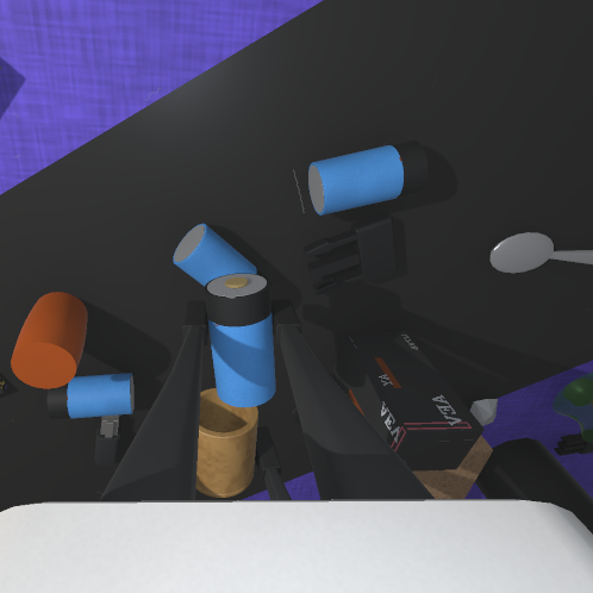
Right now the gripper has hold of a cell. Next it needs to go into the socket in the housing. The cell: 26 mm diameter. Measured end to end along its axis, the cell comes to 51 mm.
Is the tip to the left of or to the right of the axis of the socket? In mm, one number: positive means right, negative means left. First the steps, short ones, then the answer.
Tip at (246, 389), socket at (222, 410)
Gap along the axis ≈ 11.3 mm
Pushed straight in, it lands at (245, 408)
Its miss has a component of 22.8 px right
Scale that way ≈ 2.22 px/mm
Offset = 22.8 / 2.22 = 10.3 mm
Final answer: 10.3

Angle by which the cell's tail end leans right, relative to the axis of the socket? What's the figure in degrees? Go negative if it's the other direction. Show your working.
Tip at (246, 389)
50 mm back along its center line: (236, 284)
If it were straight, that would be at (252, 286)
The difference has a component of 15.8 px left
At about 2.58 px/mm, that's 15.8 / 2.58 = 6.1 mm
Its tail end leans asin(6.1 / 50) = 7° that way, so its tip points right
Final answer: -7

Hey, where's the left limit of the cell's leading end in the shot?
(217, 390)

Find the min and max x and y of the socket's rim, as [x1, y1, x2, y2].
[192, 390, 252, 432]

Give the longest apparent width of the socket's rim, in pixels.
60 px

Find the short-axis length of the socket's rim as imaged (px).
41 px

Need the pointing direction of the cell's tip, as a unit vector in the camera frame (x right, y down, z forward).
[0.11, 0.91, 0.40]
